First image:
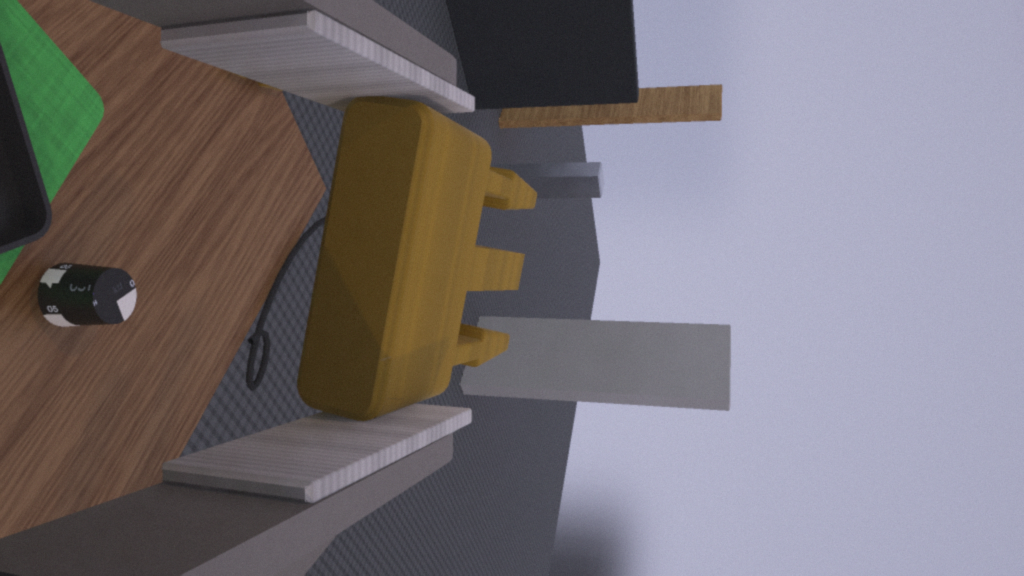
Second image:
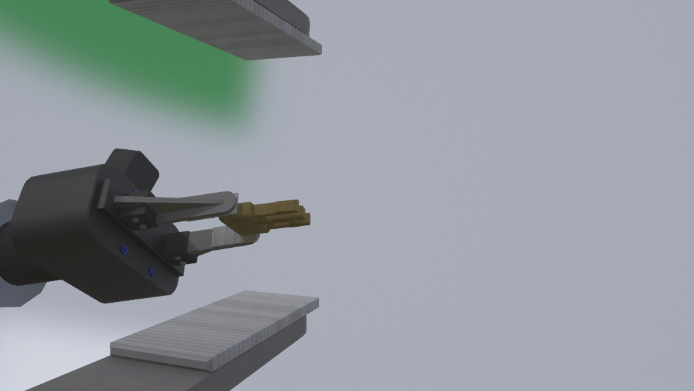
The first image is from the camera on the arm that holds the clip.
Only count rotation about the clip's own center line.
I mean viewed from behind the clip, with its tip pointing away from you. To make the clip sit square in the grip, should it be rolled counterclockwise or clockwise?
Counterclockwise

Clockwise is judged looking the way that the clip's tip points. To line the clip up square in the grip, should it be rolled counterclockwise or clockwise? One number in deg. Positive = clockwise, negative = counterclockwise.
-10.1

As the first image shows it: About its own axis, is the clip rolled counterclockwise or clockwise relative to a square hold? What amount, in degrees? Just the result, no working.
10.1° clockwise

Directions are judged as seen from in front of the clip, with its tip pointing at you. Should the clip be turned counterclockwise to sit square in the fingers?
No
